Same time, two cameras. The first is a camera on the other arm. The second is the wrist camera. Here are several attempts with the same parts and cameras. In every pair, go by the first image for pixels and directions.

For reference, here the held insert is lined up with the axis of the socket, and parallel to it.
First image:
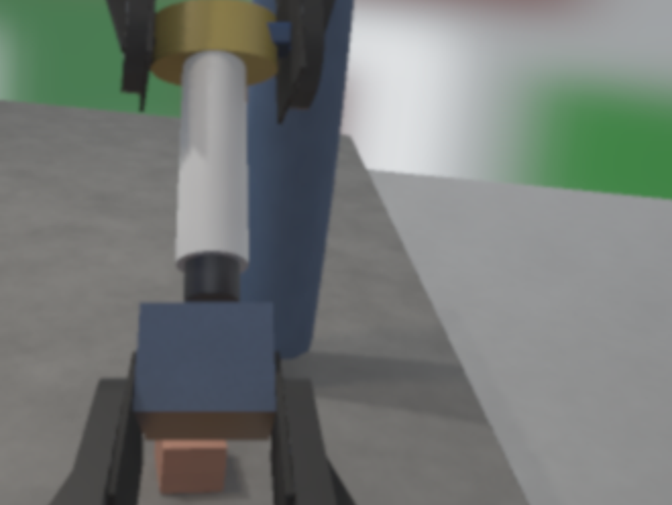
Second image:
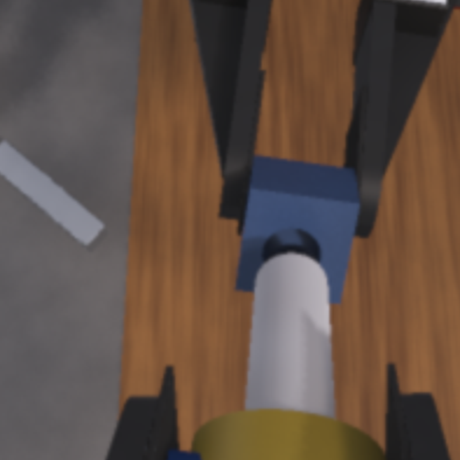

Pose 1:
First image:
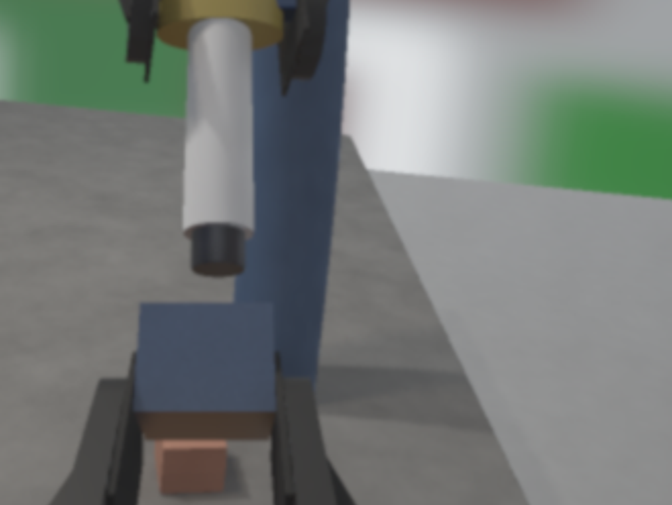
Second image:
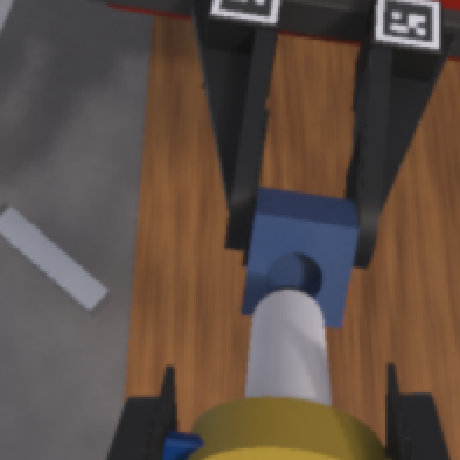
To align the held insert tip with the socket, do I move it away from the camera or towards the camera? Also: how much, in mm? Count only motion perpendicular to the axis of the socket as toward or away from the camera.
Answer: towards, 1.4 mm

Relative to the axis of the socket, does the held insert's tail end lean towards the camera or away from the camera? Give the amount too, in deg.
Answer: towards, 6°

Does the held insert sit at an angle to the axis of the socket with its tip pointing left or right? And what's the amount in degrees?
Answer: 0°

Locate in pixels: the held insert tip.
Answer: (218, 270)

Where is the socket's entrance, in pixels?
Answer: (211, 327)

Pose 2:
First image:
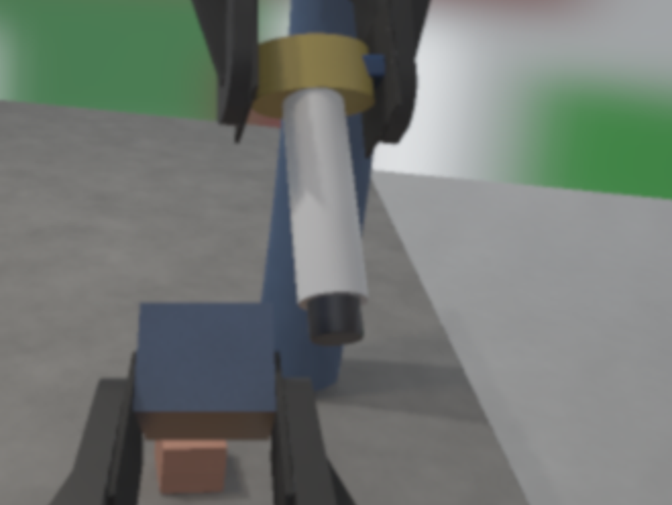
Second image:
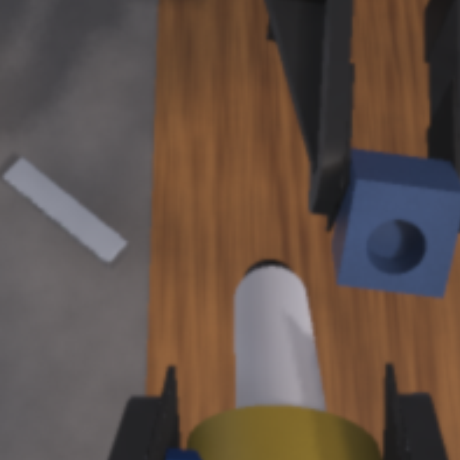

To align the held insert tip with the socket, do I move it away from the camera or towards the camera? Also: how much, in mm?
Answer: towards, 11.0 mm

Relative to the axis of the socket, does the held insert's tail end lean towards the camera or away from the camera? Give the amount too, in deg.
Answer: towards, 3°

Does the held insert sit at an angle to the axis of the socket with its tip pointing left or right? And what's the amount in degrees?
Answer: right, 2°

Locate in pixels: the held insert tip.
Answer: (337, 339)

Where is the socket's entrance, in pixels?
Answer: (211, 327)

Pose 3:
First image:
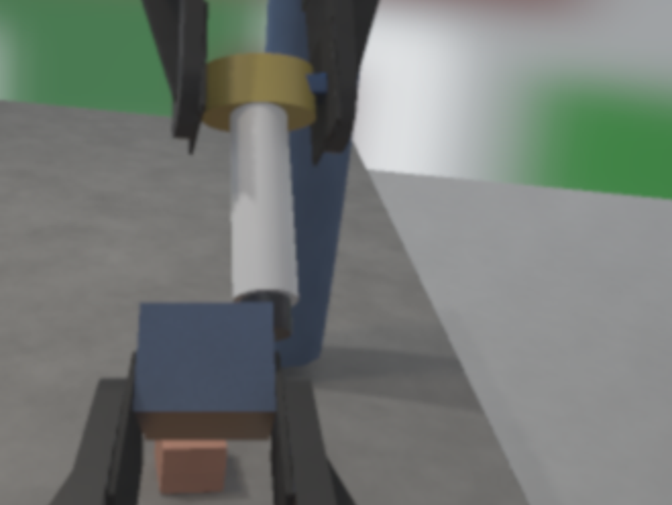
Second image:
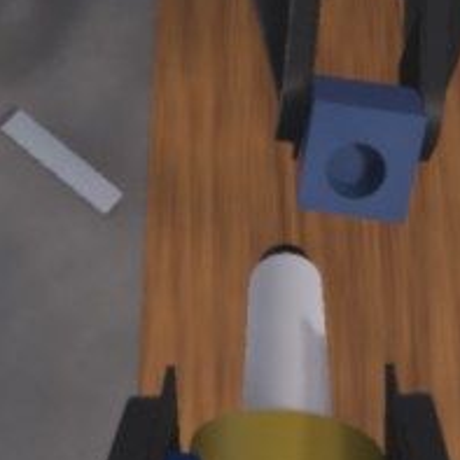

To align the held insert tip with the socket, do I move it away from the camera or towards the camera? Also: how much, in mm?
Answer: towards, 18.7 mm

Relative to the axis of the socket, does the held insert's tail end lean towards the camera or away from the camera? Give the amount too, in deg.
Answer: 0°

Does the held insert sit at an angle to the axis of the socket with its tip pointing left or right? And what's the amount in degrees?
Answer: right, 1°

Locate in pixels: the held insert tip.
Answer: (266, 334)

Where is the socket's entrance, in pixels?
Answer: (211, 327)

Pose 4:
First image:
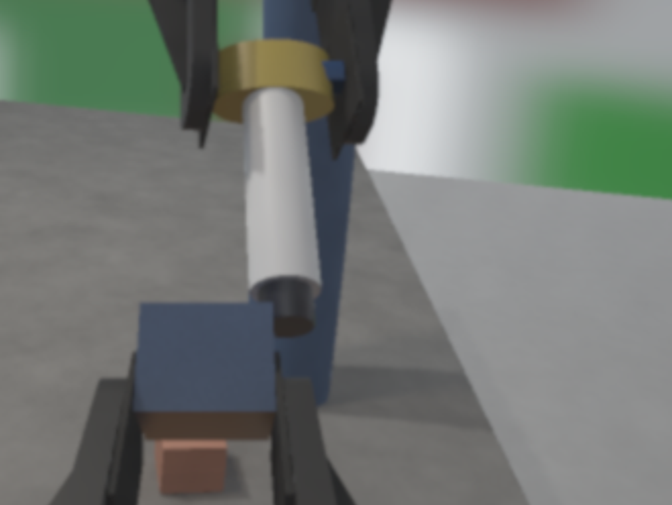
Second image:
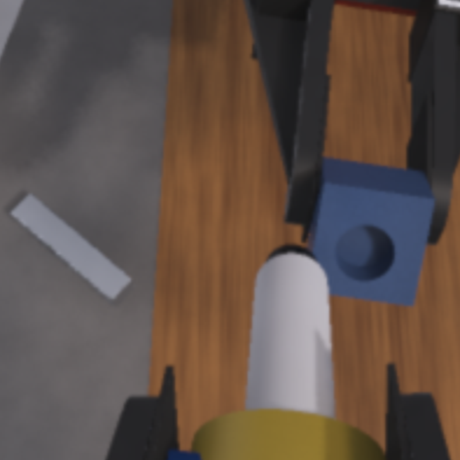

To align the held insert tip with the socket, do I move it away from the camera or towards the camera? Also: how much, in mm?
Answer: towards, 4.4 mm

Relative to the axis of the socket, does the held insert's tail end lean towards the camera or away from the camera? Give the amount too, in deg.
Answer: away, 5°

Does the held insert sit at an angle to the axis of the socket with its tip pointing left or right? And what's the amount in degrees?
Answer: right, 1°

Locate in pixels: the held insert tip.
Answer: (287, 327)

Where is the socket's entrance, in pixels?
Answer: (211, 327)

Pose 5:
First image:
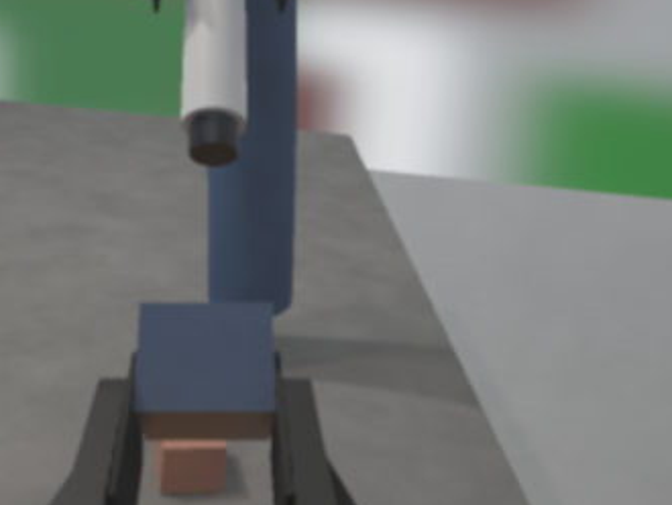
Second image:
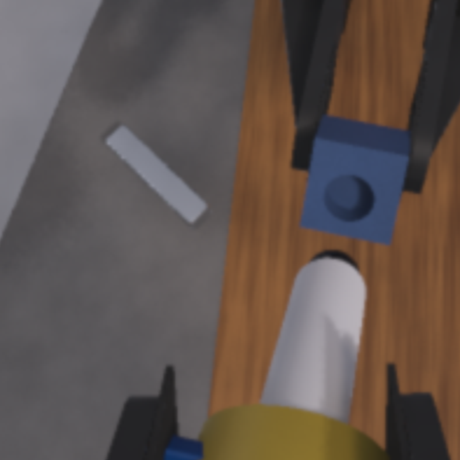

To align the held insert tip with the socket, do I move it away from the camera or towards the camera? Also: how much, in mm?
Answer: 0.0 mm

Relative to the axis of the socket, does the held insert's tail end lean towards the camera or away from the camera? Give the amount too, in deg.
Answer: 0°

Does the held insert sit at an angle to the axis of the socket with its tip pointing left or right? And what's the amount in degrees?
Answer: 0°

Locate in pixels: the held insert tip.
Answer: (213, 154)

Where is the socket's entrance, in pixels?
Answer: (211, 327)
